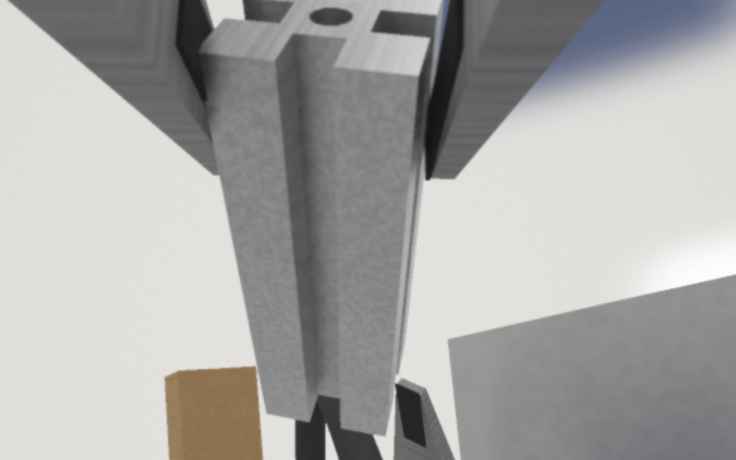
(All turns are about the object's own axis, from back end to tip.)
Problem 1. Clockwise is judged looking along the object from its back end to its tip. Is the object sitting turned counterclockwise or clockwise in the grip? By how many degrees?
10° clockwise
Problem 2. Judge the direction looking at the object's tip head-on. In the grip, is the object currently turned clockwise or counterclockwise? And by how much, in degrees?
10° counterclockwise
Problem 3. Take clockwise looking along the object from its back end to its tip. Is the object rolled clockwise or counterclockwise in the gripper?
Clockwise
